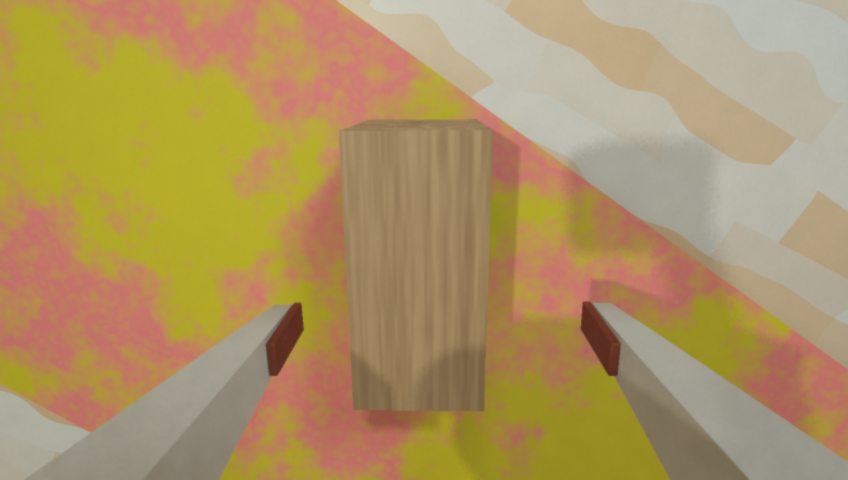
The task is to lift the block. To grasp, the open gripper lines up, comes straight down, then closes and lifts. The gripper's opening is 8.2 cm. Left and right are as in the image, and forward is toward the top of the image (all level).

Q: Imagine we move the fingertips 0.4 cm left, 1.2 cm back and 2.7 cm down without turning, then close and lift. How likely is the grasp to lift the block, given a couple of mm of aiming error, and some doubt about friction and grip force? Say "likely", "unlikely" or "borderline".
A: likely

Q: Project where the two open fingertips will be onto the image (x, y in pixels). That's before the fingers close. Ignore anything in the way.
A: (313, 313) and (545, 313)

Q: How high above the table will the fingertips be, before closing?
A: 3.7 cm

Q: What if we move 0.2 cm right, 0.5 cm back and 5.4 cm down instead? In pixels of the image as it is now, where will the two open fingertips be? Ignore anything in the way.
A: (344, 269) and (548, 268)

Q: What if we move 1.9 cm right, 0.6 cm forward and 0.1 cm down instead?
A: (365, 295) and (646, 293)

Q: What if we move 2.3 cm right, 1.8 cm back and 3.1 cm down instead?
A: (391, 326) and (618, 326)

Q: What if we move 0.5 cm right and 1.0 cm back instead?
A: (321, 347) and (594, 346)

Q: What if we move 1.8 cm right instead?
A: (363, 316) and (643, 315)

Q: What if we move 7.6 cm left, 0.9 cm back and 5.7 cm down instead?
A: (158, 274) and (354, 273)
